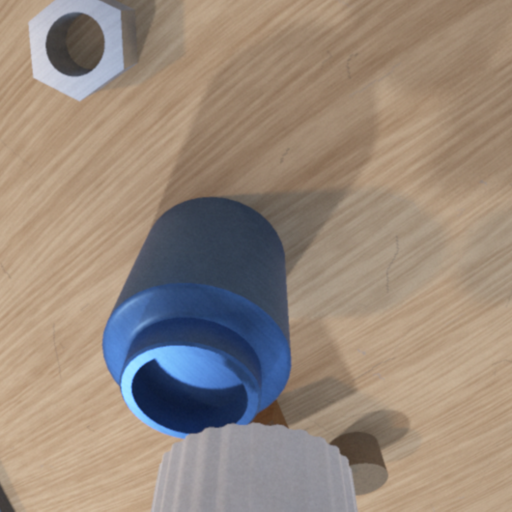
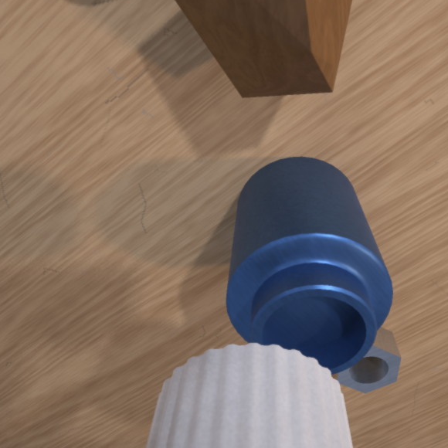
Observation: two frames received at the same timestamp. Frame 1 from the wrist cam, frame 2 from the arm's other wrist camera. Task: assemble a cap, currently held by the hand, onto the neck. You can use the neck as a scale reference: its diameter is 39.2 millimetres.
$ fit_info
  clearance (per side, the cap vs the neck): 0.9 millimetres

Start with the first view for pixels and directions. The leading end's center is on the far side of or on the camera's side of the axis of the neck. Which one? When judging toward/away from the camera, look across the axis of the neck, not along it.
Far side
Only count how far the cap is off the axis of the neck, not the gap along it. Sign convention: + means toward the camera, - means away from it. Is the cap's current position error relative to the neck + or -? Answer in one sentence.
The error is -.
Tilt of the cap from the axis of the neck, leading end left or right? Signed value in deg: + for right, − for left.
0.0
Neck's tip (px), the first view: (188, 397)
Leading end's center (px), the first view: (255, 482)
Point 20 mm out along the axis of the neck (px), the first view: (179, 456)
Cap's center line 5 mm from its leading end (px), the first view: (254, 499)
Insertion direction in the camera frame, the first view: [-0.03, -0.43, 0.90]
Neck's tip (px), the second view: (314, 336)
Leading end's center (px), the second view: (251, 408)
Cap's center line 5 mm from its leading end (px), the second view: (251, 429)
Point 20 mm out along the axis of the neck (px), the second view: (322, 397)
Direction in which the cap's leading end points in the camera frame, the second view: [-0.03, -0.43, 0.90]
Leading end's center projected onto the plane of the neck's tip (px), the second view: (254, 329)
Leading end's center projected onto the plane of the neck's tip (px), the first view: (256, 407)
